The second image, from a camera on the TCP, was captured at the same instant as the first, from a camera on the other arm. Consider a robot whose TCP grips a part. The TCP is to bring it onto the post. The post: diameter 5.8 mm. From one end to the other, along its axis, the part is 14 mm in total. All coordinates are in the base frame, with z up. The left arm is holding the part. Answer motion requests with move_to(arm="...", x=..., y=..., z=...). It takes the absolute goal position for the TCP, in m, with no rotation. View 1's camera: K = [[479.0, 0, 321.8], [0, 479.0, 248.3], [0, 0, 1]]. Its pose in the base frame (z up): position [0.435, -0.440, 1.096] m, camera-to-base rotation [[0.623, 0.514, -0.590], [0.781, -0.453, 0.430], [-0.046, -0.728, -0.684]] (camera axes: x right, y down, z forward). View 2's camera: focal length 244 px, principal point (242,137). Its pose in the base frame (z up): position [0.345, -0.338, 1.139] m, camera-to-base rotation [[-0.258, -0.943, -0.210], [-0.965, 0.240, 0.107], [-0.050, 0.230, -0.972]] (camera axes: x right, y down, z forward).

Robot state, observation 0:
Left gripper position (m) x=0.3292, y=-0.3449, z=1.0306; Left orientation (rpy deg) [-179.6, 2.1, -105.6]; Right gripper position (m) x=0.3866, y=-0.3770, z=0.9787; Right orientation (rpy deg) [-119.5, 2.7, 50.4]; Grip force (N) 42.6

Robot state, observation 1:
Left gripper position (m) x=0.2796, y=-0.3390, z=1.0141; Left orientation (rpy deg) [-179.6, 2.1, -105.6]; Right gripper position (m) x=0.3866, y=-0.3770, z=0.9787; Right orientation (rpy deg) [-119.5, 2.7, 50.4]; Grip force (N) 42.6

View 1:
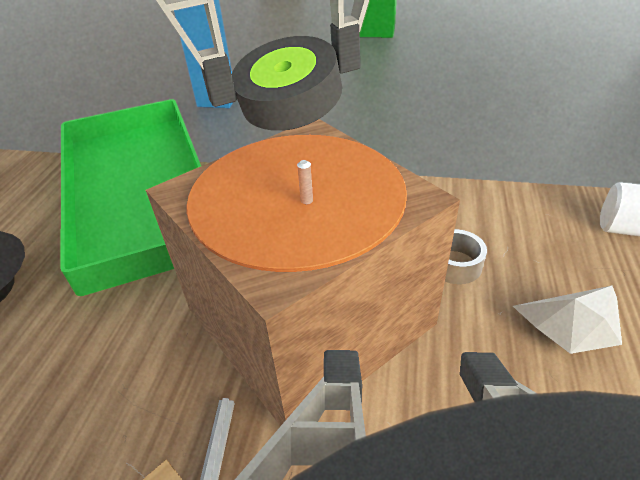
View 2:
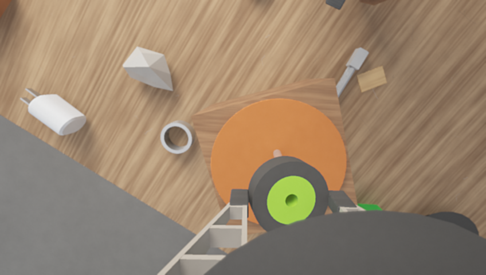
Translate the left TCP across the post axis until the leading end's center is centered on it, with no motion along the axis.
move_to(arm="left", x=0.2877, y=-0.3415, z=1.0141)
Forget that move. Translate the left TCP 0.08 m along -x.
move_to(arm="left", x=0.1996, y=-0.3390, z=1.0141)
